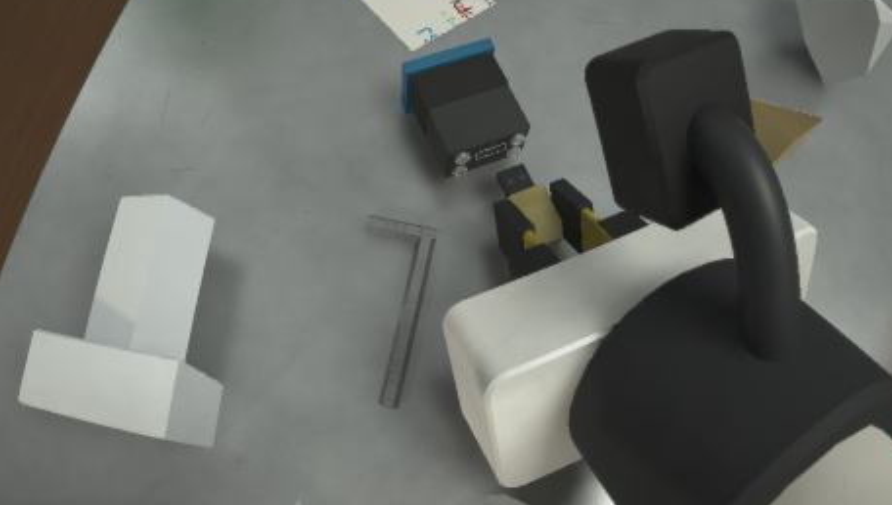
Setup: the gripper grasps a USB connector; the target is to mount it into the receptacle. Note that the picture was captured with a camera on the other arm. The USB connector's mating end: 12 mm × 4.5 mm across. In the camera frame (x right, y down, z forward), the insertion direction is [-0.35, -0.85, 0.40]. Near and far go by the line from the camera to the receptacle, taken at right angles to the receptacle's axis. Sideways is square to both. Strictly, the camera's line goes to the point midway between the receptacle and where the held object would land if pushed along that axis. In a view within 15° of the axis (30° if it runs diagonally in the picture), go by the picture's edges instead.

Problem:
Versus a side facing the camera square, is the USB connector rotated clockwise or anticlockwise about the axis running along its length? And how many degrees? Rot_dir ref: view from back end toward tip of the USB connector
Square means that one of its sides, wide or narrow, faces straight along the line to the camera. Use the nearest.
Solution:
Hard to tell from this view: somewhere between 31° clockwise and 1° anticlockwise. A closer look or another angle would help.
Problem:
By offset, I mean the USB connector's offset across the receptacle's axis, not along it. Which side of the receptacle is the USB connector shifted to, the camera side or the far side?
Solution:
The far side, 7 mm.
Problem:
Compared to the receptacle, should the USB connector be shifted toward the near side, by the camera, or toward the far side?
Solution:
Toward the near side, 7 mm.
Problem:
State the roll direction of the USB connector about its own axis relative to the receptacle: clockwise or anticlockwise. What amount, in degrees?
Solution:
Unclear from this view: probably between 11° clockwise and 20° anticlockwise. A closer look or another angle would help.
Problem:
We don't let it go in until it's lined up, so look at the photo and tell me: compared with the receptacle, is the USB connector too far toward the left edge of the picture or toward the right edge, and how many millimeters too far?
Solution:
Toward the right edge, 3 mm
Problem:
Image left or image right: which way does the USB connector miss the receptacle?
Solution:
Image right
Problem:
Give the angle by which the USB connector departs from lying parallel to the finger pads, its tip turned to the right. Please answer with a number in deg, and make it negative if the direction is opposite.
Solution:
-1
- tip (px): [509, 170]
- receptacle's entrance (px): [490, 151]
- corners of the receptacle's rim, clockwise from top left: [477, 153], [505, 143], [503, 149], [476, 159]
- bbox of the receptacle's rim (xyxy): [476, 143, 505, 159]
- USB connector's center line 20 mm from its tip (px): [531, 211]
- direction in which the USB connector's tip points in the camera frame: [-0.36, -0.84, 0.40]
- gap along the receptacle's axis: 8 mm
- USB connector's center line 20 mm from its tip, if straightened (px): [530, 212]
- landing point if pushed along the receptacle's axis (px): [501, 153]
